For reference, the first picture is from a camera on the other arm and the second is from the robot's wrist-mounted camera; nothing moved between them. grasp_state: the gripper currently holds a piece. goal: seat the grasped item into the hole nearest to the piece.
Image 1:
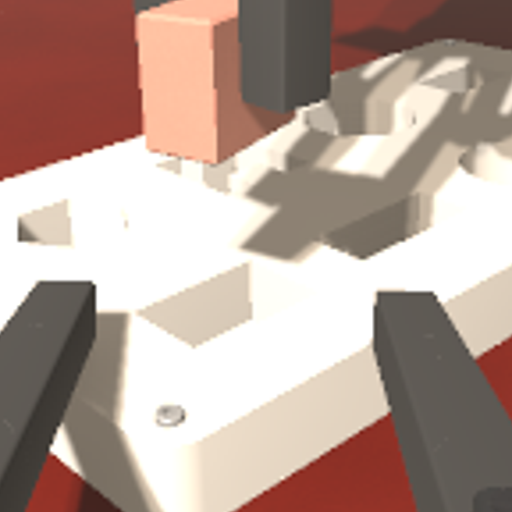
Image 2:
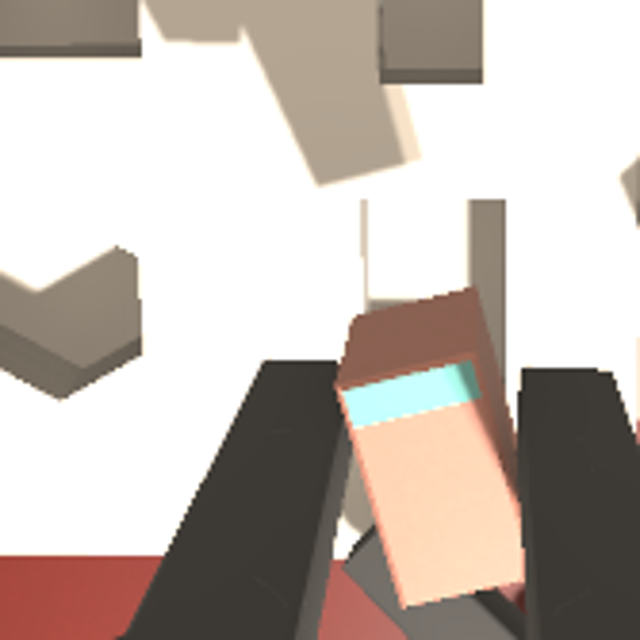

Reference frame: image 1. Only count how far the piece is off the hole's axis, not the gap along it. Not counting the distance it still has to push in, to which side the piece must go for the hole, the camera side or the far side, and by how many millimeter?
To the far side, 2 mm.
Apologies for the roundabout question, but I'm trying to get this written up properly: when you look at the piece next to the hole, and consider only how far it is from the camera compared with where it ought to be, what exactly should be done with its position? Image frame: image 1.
Move it farther from the camera
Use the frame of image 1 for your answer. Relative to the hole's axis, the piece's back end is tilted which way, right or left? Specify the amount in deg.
0 deg
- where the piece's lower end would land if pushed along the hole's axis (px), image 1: (230, 307)
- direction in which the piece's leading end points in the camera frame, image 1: [0.05, 0.92, 0.38]
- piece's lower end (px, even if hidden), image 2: (442, 400)
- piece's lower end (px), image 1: (223, 136)
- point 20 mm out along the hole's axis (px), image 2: (428, 365)
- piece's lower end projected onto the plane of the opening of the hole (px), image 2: (447, 311)
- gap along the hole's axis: 29 mm
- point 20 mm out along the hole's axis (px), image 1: (221, 186)
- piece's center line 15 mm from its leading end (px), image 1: (219, 37)
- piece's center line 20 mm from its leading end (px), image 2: (438, 483)
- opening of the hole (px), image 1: (226, 302)
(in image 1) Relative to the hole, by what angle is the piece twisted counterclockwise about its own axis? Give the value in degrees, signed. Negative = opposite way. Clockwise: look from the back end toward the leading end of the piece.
15
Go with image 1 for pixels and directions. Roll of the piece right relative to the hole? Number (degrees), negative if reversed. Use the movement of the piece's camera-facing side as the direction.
15
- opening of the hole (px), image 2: (433, 306)
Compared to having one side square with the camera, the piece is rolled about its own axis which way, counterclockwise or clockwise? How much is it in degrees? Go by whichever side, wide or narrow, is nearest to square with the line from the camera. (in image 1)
clockwise, 35 deg
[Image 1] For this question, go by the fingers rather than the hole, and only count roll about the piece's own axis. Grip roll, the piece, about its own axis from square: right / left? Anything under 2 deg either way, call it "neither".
right
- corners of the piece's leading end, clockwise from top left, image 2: (359, 318), (472, 290), (524, 480), (414, 506)
